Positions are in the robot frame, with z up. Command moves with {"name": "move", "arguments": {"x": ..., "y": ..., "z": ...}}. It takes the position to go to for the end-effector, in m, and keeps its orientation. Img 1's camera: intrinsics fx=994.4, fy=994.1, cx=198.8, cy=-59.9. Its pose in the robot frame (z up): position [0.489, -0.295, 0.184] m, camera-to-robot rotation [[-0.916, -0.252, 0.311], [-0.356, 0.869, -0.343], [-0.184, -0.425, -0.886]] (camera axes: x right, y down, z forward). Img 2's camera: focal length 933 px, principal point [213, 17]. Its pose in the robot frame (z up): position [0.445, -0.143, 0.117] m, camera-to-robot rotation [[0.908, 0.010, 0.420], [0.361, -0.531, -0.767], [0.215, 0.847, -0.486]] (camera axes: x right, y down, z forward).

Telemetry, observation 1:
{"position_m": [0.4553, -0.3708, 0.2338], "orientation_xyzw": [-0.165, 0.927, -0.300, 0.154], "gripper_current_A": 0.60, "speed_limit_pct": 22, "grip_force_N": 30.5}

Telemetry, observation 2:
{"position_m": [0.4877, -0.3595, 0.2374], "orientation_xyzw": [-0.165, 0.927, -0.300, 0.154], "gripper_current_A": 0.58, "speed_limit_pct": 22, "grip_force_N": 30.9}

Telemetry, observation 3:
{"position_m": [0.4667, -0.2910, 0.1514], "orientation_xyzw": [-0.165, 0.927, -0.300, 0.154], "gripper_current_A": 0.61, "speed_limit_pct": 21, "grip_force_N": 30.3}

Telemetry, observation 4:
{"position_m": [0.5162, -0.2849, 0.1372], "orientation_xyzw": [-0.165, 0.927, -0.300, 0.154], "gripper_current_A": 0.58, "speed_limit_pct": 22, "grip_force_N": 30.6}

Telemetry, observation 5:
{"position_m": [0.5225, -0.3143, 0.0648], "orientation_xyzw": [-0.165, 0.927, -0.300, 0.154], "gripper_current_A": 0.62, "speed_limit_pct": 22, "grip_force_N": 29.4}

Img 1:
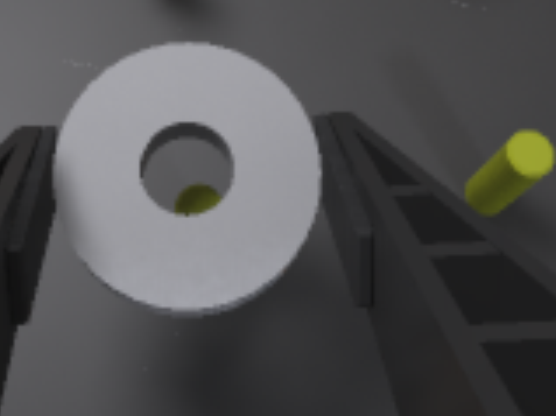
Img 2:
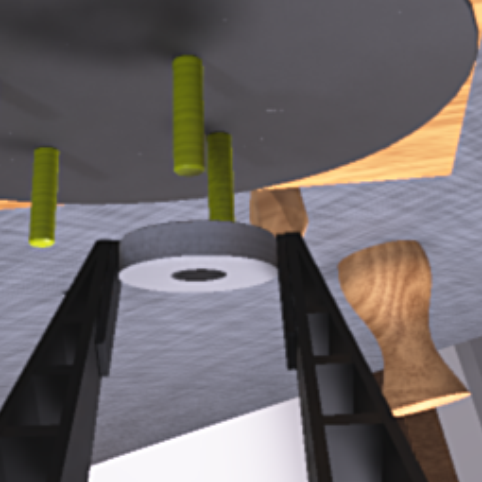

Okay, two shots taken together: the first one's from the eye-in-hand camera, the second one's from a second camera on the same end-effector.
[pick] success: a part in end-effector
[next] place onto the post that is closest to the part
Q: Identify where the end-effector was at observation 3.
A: [0.4667, -0.2910, 0.1514]
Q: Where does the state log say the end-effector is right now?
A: [0.5225, -0.3143, 0.0648]
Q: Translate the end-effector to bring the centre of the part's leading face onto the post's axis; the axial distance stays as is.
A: {"name": "move", "arguments": {"x": 0.5212, "y": -0.3149, "z": 0.0645}}
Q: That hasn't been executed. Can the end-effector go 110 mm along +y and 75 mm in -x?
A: {"name": "move", "arguments": {"x": 0.4475, "y": -0.2043, "z": 0.0648}}
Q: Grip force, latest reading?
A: 29.4 N
